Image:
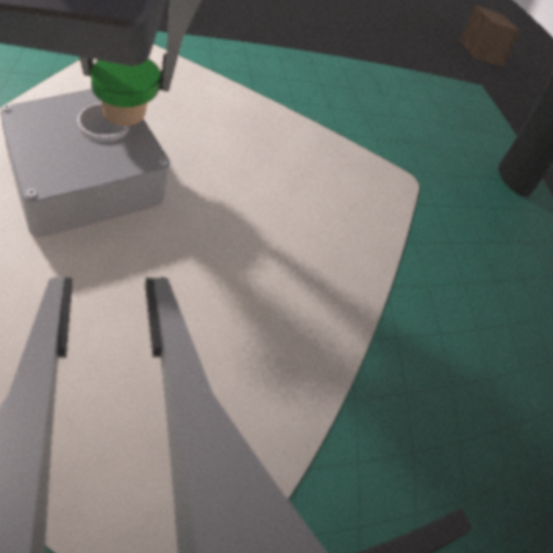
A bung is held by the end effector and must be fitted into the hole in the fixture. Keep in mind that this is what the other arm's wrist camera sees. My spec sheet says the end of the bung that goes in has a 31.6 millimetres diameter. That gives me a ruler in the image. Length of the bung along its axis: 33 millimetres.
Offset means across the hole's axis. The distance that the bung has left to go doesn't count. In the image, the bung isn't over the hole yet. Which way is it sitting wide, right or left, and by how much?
Right, 13.5 mm
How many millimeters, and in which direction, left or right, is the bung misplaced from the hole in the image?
13.5 mm, right
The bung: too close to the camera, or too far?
Too far
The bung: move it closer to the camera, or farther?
Closer
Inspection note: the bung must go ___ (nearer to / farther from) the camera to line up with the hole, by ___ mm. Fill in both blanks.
Nearer to, 7.0 mm
